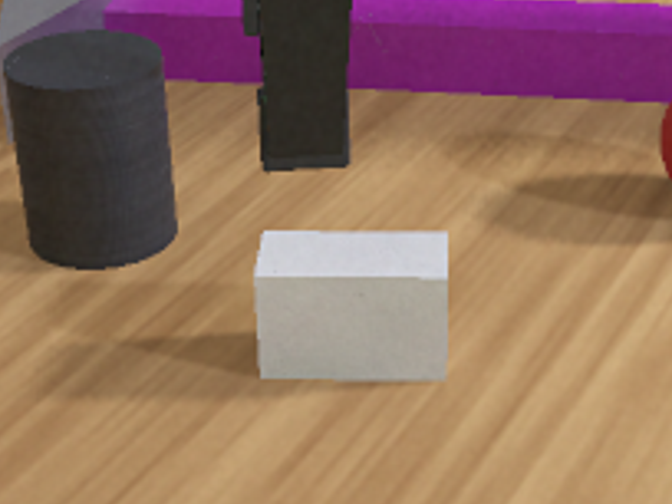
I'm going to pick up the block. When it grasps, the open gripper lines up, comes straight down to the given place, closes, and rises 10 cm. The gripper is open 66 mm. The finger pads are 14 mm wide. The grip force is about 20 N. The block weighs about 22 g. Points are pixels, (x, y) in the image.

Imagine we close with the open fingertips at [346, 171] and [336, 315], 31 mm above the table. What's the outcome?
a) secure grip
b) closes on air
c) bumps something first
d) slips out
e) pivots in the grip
b
